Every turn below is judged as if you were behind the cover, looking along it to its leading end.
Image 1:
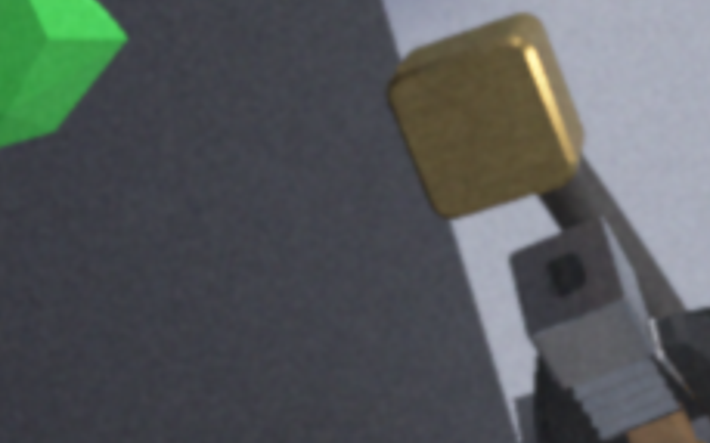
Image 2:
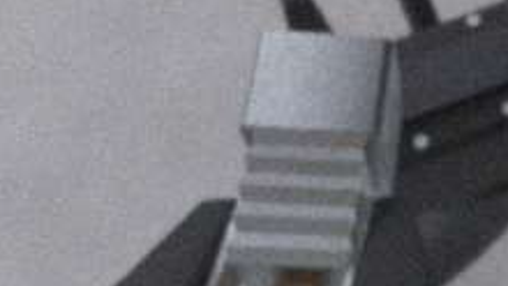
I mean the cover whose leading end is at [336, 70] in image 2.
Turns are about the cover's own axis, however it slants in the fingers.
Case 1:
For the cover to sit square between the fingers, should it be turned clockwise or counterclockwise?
counterclockwise
